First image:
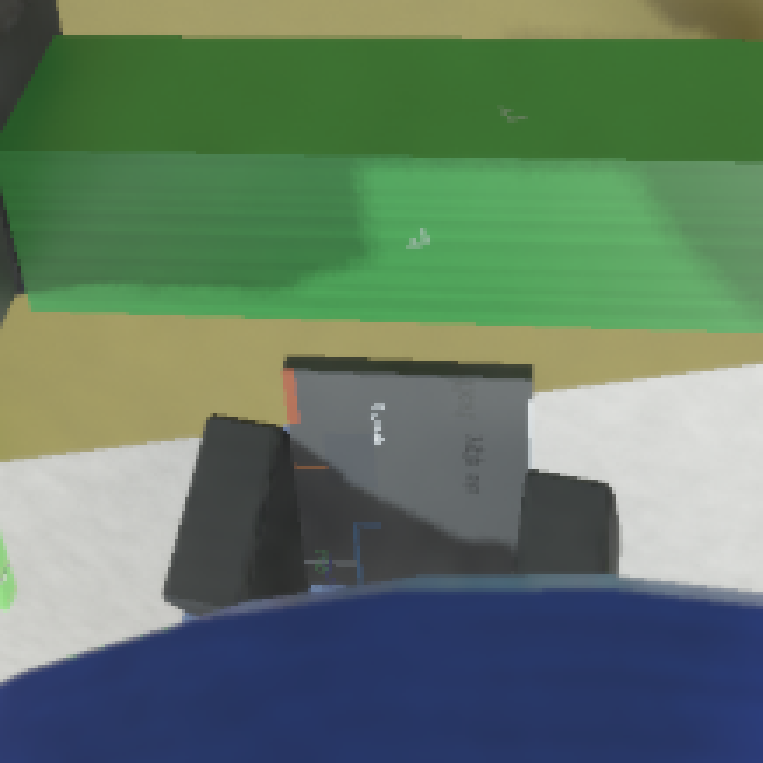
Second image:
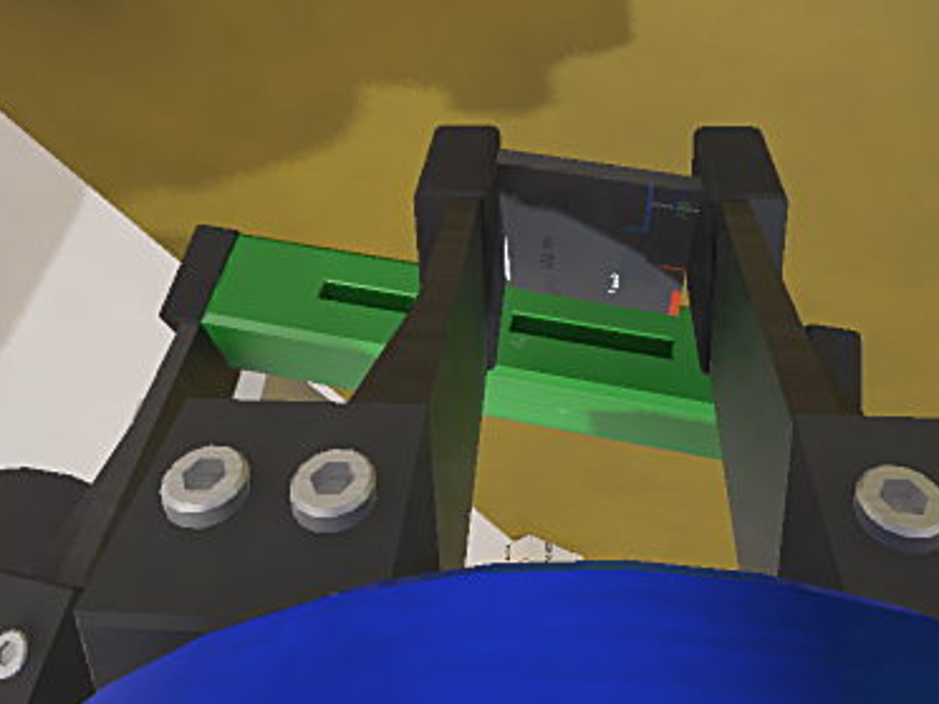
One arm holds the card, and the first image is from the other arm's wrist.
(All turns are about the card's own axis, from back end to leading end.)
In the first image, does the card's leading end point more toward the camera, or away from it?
Toward
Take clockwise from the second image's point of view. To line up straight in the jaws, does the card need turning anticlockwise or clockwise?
Anticlockwise
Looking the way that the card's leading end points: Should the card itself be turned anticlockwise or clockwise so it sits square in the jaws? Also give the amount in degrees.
Anticlockwise, 9 degrees
